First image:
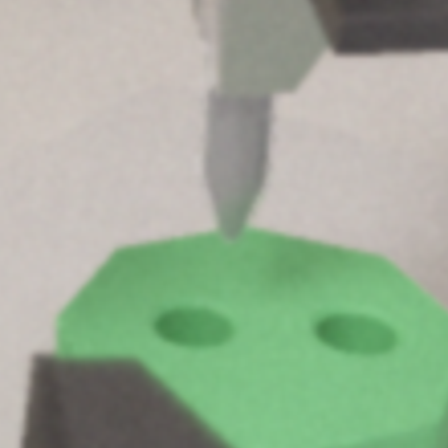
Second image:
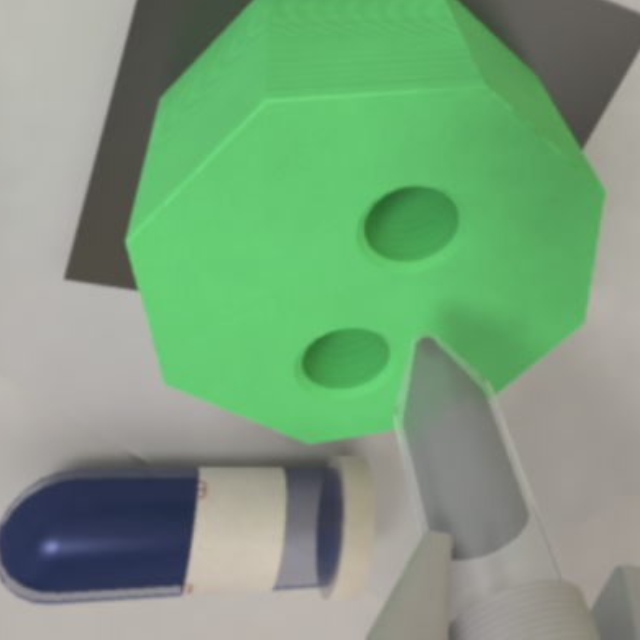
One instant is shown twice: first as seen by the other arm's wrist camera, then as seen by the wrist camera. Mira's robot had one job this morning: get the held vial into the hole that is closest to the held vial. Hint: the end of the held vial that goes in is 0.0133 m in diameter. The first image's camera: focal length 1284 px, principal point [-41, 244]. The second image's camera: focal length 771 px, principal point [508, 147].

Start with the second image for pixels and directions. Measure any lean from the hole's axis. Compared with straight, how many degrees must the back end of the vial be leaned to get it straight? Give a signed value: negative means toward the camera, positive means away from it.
-2°
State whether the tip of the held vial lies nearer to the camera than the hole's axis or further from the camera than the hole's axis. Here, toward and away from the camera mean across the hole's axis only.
further
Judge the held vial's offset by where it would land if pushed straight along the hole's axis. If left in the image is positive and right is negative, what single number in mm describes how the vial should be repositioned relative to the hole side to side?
-2.1 mm
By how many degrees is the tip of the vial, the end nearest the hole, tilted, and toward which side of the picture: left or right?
4° to the left
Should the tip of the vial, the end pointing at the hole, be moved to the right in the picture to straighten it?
Yes
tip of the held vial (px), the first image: [230, 240]
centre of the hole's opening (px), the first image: [194, 322]
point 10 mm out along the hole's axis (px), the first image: [197, 278]
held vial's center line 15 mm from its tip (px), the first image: [235, 166]
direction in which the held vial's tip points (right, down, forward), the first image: [0.03, 0.90, 0.44]
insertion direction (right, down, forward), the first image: [0.03, 0.86, 0.50]
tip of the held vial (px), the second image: [423, 340]
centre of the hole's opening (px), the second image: [413, 230]
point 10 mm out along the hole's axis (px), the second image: [423, 272]
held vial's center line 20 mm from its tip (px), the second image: [460, 460]
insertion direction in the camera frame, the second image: [-0.25, -0.54, 0.81]
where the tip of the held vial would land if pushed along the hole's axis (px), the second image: [406, 258]
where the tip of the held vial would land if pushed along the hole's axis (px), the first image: [223, 320]
